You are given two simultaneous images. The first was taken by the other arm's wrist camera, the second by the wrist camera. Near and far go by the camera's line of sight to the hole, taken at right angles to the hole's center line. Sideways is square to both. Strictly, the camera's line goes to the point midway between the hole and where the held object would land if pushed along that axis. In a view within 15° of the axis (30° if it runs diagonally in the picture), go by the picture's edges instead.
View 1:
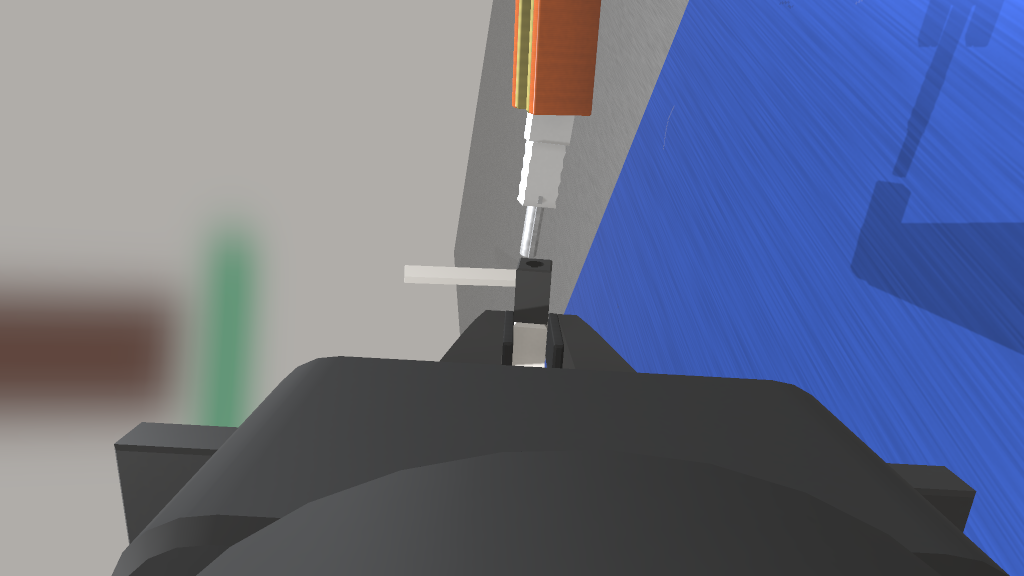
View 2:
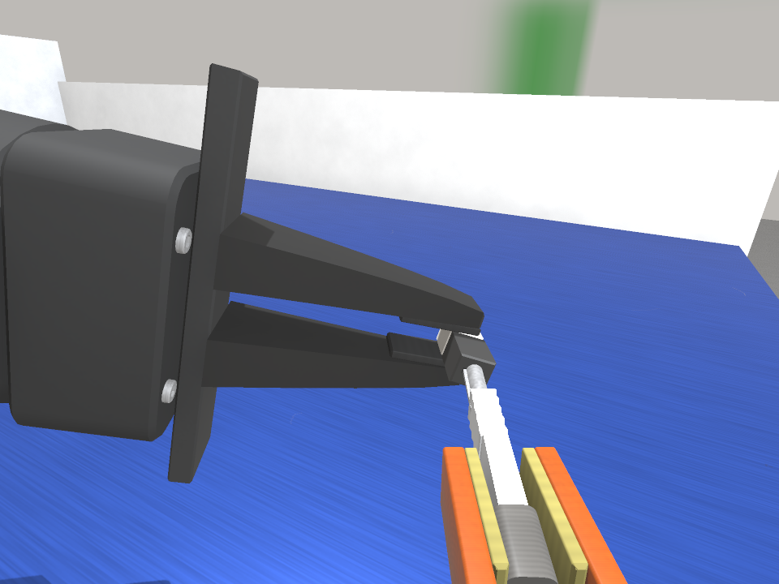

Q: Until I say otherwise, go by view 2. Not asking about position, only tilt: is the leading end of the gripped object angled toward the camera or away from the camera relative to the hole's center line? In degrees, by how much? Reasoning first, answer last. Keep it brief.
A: If it were straight, the gripped object would be seen about 32° from end-on
It's seen about 35° from end-on
Its rear end leans 35 - 32 = 3° away from the camera, so its leading end points toward the camera
=> toward, 3°
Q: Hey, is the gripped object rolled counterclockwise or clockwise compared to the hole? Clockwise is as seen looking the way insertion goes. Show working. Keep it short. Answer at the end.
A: Across its leading end, its midline runs from (464, 370) to (483, 371)
Matched to the hole, that would run from (465, 368) to (482, 373)
So it's rolled about 18° counterclockwise
=> counterclockwise
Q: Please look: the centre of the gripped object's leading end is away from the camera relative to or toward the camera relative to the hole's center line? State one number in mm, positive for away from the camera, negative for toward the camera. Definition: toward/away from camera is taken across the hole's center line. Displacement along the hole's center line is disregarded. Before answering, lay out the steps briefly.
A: View 2: leading end at (473, 371), hole at (473, 373)
View 1: leading end at (527, 254), hole at (535, 263)
Let g be the gap along the axis, d the offset away from view 2's camera, and s the offset to the right in view 2
s ≈ 0.4 mm
In view 2 it looks -0.4 mm out along the axis: 0.53 g + 0.85 d = -0.4
In view 1 it looks 1.9 mm out along the axis: 0.96 g + 0.19 d + 0.23 s = 1.9
Solving: g = 2.3 mm, d = -1.9 mm
=> -1.9
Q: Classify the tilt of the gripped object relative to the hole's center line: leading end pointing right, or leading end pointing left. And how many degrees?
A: right, 5°
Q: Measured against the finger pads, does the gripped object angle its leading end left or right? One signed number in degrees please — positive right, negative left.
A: 2
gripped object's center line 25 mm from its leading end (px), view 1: (547, 136)
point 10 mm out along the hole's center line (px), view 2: (483, 397)
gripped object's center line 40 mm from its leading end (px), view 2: (512, 535)
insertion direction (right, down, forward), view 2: [-0.03, -0.34, 0.94]
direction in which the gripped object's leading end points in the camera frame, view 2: [0.04, -0.41, 0.91]
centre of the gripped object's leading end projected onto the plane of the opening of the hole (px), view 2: (471, 366)
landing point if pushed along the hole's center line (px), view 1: (527, 264)
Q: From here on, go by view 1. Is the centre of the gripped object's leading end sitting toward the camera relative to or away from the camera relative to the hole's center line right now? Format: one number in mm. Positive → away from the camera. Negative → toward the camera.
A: -0.9
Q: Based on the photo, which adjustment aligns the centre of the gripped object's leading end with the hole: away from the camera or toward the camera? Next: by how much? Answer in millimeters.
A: away, 0.9 mm
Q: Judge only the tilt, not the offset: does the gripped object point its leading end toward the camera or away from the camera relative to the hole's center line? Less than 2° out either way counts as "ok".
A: away
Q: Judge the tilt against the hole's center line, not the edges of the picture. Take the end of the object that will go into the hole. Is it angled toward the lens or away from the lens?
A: Away from the lens
